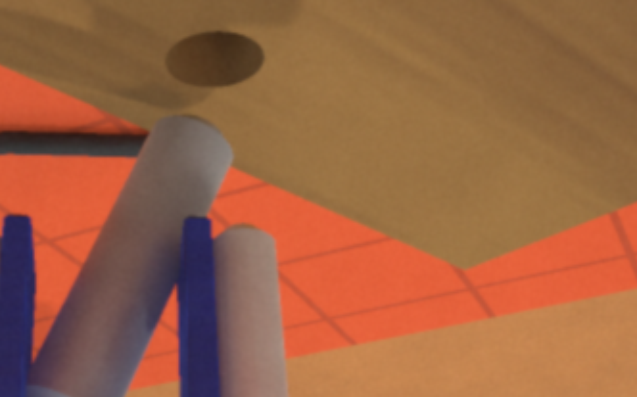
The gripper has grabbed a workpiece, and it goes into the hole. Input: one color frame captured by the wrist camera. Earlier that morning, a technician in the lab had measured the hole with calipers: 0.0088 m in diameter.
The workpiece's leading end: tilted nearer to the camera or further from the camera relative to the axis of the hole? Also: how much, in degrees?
further, 4°
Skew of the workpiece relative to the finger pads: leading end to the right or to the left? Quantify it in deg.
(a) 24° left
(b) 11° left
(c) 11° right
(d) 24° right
d
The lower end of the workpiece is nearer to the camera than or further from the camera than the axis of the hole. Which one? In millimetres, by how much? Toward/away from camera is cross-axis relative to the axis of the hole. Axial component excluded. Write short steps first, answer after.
Leading end at (198,131), hole at (214,60)
Gap along the axis ≈ 3.9 mm
Pushed straight in, it lands at (196,95)
Its miss has a component of 34.2 px further from the camera
Scale that way ≈ 6.1 px/mm
Offset = 34.2 / 6.1 = 5.6 mm
=> further, 5.6 mm
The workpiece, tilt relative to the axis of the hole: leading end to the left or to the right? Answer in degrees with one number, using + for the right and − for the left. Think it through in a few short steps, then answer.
Leading end at (198,131)
20 mm back along its center line: (107,319)
If it were straight, that would be at (209,341)
The difference has a component of 100.1 px to the left
At about 12.23 px/mm, that's 100.1 / 12.23 = 8.2 mm
Its back end leans asin(8.2 / 20) = 24° that way, so its leading end points to the right
=> 24
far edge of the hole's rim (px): (215,87)
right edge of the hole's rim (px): (264,57)
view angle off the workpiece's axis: 58°
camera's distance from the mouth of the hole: 10.4 cm
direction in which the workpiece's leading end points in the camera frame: [0.39, -0.75, 0.54]
